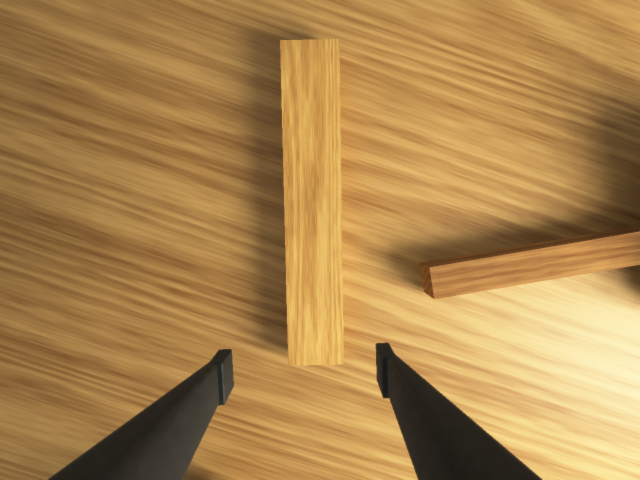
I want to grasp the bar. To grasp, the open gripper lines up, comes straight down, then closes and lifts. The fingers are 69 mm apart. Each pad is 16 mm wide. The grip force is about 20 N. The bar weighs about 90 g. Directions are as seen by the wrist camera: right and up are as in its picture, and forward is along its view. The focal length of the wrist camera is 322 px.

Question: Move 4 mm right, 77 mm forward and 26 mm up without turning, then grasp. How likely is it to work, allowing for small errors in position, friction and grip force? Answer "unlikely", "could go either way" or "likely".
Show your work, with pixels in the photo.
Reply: Open fingertips: (267, 289) and (363, 286)
Their height above the table: 5 mm
Way in: clear.
The fingers overlap it by 13 mm from their tips.
Width at the pads: 38 mm
Once gripped, the pads press on it head-on.
Weight: about 90 g
Center of mass: (313, 208), 57 mm horizontally from the middle of where it's gripped
The pads can hold that.
Answer: likely
